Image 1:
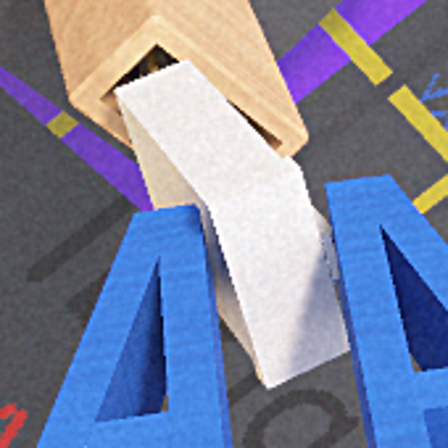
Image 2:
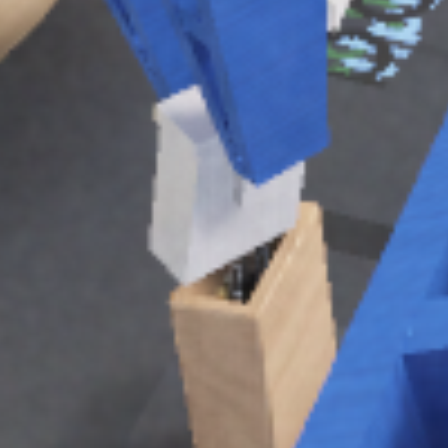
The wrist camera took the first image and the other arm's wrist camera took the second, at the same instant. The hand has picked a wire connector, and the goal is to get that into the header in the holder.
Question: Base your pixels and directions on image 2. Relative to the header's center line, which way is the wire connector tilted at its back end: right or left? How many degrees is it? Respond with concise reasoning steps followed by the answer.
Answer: Leading end at x=223, y=239
10 mm back along its center line: x=230, y=179
If it were straight, that would be at x=213, y=173
The difference has a component of 16.4 px right
At about 9.5 px/mm, that's 16.4 / 9.5 = 1.7 mm
Its back end leans asin(1.7 / 10) = 10° that way, so its leading end points left
Final answer: 10° right
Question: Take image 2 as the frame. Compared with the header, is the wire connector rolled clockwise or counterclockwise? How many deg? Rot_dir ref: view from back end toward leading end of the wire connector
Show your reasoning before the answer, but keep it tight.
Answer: Across its leading end, its midline runs from x=166, y=269 to x=277, y=209
Matched to the header, that would run from x=195, y=286 to x=249, y=193
So it's rolled about 31° clockwise
Final answer: 31° clockwise
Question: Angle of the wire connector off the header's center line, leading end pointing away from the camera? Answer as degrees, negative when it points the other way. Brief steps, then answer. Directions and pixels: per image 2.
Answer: If it were straight, the wire connector would be seen about 47° from end-on
It's seen about 41° from end-on
Its back end leans 47 - 41 = 6° towards the camera, so its leading end points away from the camera
Final answer: 6
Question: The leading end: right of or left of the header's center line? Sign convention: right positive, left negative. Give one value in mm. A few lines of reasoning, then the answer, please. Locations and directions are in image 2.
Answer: Leading end at x=223, y=239, header at x=245, y=251
Gap along the axis ≈ 1.3 mm
Pushed straight in, it lands at x=224, y=247
Its miss has a component of 20.2 px left
Scale that way ≈ 9.25 px/mm
Offset = 20.2 / 9.25 = 2.2 mm
Final answer: -2.2
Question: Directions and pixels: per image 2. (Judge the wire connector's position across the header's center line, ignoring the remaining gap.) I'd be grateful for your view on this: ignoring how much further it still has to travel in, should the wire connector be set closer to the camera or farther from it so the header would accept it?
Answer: closer
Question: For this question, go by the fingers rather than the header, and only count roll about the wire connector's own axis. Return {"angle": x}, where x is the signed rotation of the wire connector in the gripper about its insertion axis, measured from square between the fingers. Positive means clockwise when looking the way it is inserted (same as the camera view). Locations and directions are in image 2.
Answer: {"angle": -7}
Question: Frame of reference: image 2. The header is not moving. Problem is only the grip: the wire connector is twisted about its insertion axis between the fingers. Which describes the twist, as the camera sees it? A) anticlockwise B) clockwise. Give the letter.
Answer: A
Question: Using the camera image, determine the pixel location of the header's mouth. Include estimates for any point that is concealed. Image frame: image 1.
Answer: x=193, y=121
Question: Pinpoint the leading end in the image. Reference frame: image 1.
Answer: x=175, y=150
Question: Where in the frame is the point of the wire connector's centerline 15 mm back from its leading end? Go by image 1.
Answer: x=240, y=229
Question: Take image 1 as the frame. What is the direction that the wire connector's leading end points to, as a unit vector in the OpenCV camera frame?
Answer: [-0.42, -0.39, 0.82]
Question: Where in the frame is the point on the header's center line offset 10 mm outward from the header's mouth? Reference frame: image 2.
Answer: x=236, y=186
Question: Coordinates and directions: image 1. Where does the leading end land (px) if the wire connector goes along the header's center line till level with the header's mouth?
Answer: x=172, y=141
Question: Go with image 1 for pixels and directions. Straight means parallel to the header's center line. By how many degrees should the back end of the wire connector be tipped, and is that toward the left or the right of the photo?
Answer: 11°, toward the left.
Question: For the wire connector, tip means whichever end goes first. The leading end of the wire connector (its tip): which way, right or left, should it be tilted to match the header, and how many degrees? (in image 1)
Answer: Right, 11°
